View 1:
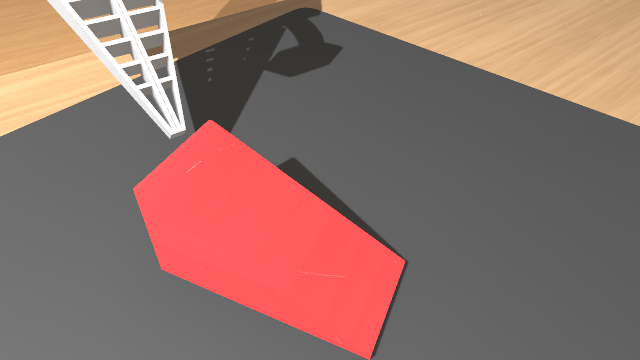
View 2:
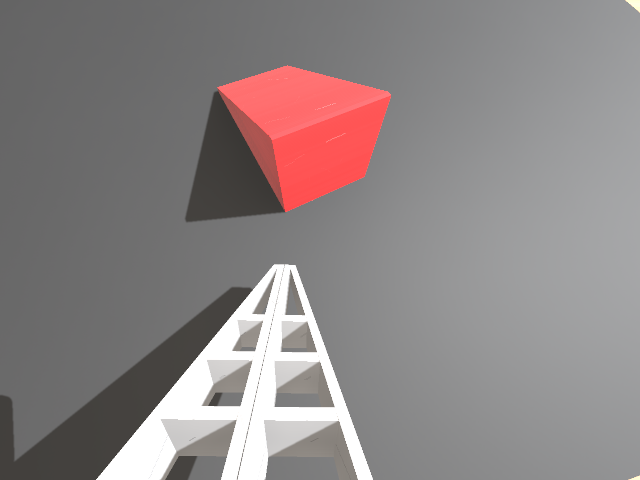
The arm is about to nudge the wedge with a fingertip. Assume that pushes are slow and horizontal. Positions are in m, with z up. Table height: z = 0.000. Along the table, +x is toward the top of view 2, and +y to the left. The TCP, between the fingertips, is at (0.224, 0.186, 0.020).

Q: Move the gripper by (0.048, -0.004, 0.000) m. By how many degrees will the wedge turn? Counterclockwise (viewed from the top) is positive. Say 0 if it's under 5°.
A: 0

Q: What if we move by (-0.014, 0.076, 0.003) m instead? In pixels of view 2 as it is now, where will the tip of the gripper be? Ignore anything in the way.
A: (50, 309)

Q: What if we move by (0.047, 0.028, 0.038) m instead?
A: (189, 88)

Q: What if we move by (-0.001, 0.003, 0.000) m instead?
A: (277, 276)

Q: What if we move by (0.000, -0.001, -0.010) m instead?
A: (290, 278)
